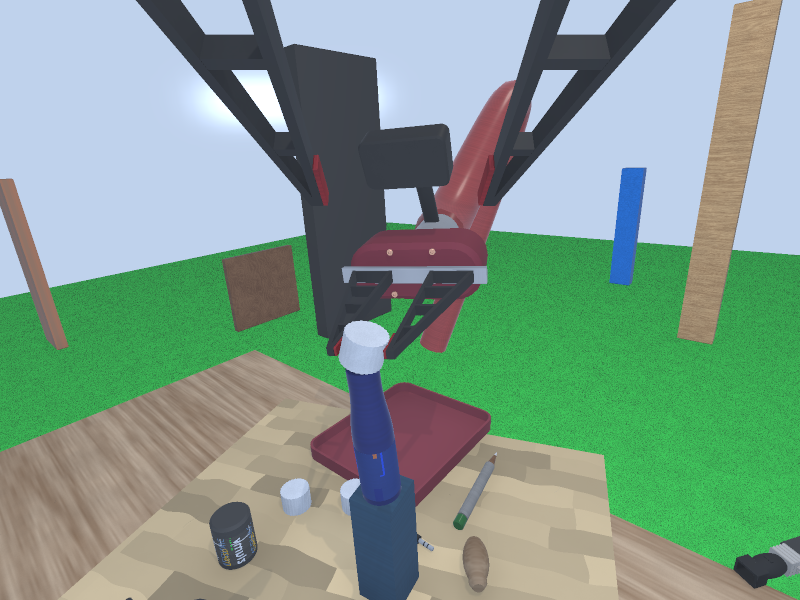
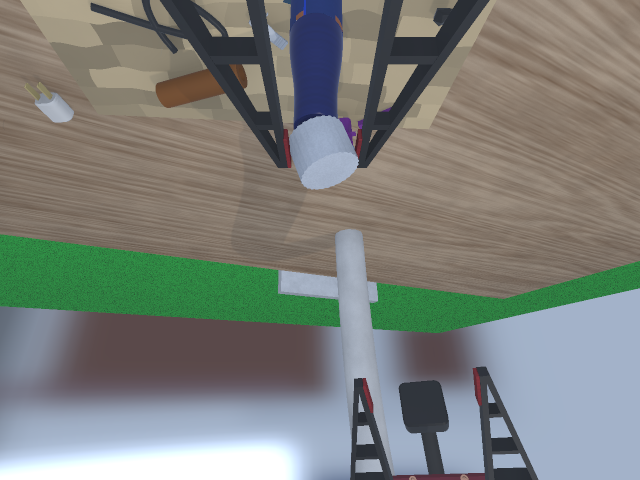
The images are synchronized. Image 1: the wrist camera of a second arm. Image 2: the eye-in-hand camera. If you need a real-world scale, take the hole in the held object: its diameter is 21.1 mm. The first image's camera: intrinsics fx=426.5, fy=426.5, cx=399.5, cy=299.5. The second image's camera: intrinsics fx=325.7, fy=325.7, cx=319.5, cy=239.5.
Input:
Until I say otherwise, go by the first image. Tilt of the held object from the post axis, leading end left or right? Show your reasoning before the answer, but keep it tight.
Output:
Leading end at (360, 359)
10 mm back along its center line: (364, 345)
If it were straight, that would be at (358, 344)
The difference has a component of 5.5 px right
At about 1.8 px/mm, that's 5.5 / 1.8 = 3.1 mm
Its back end leans asin(3.1 / 10) = 18° that way, so its leading end points left
So: Left
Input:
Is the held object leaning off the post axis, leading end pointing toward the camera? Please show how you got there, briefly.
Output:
Leading end at (360, 359)
10 mm back along its center line: (364, 345)
If it were straight, that would be at (358, 344)
The difference has a component of 1.2 px toward the camera
At about 0.87 px/mm, that's 1.2 / 0.87 = 1.4 mm
Its back end leans asin(1.4 / 10) = 8° that way, so its leading end points away from the camera
So: No
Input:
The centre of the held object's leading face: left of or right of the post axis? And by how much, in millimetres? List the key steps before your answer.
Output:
Leading end at (360, 359), post at (362, 366)
Gap along the axis ≈ 4.4 mm
Pushed straight on, it lands at (361, 366)
Its miss has a component of 0.2 px left
Scale that way ≈ 1.75 px/mm
Offset = 0.2 / 1.75 = 0.1 mm
So: 0.1 mm left
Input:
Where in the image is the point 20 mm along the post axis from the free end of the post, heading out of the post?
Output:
(357, 335)
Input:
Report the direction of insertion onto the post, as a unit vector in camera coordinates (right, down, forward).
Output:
[0.10, 0.91, 0.40]
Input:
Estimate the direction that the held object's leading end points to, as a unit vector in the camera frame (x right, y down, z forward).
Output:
[-0.23, 0.86, 0.46]
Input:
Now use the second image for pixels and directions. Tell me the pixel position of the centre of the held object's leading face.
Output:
(315, 137)
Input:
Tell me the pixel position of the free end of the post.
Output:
(315, 128)
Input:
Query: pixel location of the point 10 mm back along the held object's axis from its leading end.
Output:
(323, 155)
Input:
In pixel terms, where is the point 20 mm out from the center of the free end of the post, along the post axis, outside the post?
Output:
(315, 168)
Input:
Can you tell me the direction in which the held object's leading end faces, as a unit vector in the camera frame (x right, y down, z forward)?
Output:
[-0.33, -0.88, 0.33]
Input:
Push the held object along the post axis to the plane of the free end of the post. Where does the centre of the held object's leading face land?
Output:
(315, 129)
